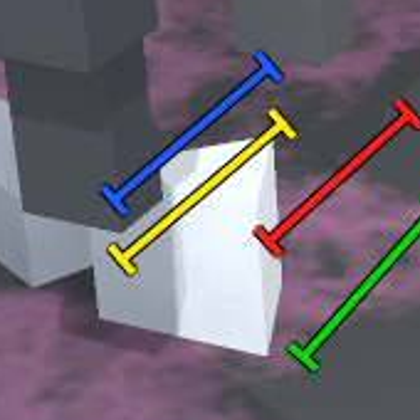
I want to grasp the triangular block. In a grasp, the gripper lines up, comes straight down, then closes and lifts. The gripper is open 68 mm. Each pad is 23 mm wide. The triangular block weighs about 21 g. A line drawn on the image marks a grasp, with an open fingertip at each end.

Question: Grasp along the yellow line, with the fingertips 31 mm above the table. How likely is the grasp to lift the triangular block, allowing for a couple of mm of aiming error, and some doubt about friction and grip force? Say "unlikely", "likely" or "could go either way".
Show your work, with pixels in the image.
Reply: Open fingertips: [121, 259] and [282, 123]
Way in: clear.
The fingers overlap it by 6 mm from their tips.
Width at the pads: 29 mm
Once gripped, the pads press on it head-on.
Weight: about 21 g
Center of mass: [210, 244], 2 mm horizontally from the middle of where it's gripped
The pads can hold that.
Answer: likely
